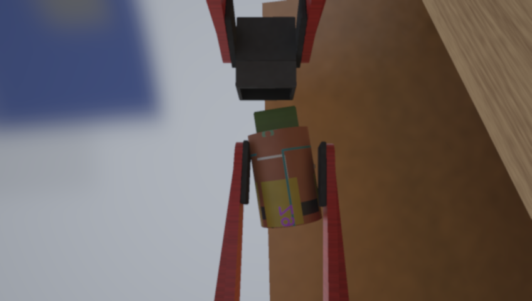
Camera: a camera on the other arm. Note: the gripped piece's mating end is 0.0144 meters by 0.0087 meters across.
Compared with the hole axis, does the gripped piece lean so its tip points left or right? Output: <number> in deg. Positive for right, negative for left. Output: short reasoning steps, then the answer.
Tip at (274, 110)
30 mm back along its center line: (287, 195)
If it were straight, that would be at (274, 197)
The difference has a component of 13.0 px right
At about 2.95 px/mm, that's 13.0 / 2.95 = 4.4 mm
Its tail end leans asin(4.4 / 30) = 8° that way, so its tip points left
Final answer: -8
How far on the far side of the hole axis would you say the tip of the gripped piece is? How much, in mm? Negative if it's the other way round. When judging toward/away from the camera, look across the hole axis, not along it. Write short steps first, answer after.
Tip at (274, 110), hole at (266, 94)
Gap along the axis ≈ 3.5 mm
Pushed straight in, it lands at (274, 101)
Its miss has a component of 7.0 px away from the camera
Scale that way ≈ 1.0 px/mm
Offset = 7.0 / 1.0 = 7.0 mm
Final answer: +7.0
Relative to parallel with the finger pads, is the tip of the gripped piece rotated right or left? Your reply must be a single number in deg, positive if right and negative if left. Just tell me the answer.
-10
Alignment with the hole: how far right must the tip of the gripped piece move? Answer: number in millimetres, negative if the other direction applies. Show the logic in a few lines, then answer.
Tip at (274, 110), hole at (266, 94)
Gap along the axis ≈ 3.5 mm
Pushed straight in, it lands at (274, 101)
Its miss has a component of 8.2 px right
Scale that way ≈ 2.93 px/mm
Offset = 8.2 / 2.93 = 2.8 mm
Final answer: -2.8
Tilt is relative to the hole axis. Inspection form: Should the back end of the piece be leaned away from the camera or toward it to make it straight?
The back end should be leaned 7° toward the camera.
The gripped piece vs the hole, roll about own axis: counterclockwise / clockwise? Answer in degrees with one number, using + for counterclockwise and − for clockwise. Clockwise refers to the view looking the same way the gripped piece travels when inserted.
+2
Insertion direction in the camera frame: [0.00, -0.99, 0.17]
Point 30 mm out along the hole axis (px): (266, 185)
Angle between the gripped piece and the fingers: 14°
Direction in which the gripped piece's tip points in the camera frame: [-0.15, -0.99, 0.04]
